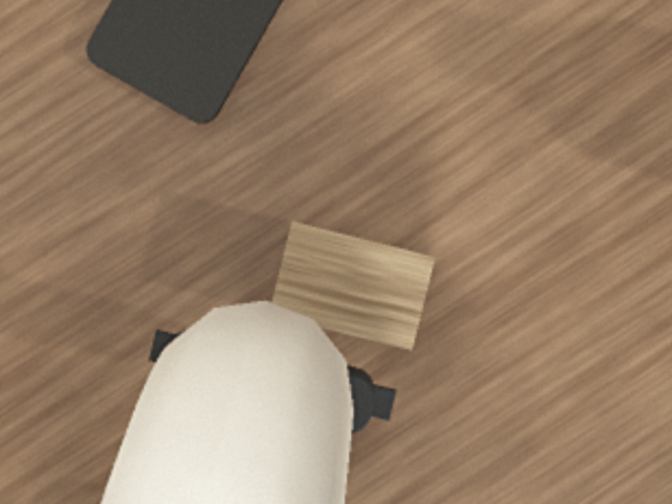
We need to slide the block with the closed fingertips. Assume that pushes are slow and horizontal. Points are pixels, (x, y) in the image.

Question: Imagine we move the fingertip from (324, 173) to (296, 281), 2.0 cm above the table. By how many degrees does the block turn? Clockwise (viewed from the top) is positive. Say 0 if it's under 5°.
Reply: -35
